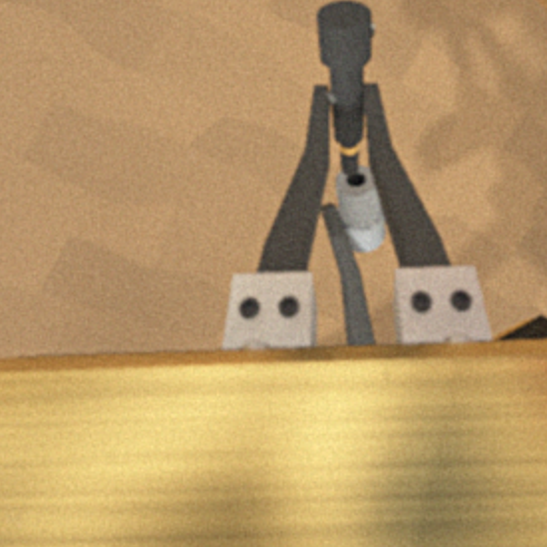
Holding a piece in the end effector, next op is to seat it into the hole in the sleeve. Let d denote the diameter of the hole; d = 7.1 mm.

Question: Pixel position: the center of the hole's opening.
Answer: (356, 179)
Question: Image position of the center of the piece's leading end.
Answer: (350, 169)
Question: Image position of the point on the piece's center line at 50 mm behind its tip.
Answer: (345, 56)
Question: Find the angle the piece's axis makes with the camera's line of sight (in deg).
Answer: 43°
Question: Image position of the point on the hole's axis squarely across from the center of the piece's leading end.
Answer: (354, 165)
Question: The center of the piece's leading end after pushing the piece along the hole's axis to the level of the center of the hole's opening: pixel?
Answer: (351, 184)
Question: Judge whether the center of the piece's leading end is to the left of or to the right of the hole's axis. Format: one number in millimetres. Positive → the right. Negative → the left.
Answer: -1.8
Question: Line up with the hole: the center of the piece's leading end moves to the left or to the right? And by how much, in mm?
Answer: right, 1.8 mm
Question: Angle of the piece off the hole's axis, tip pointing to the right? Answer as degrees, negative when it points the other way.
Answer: -3
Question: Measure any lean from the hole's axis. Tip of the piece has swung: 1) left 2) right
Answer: 1
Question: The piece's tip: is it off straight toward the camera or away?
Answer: Away, by 2°.
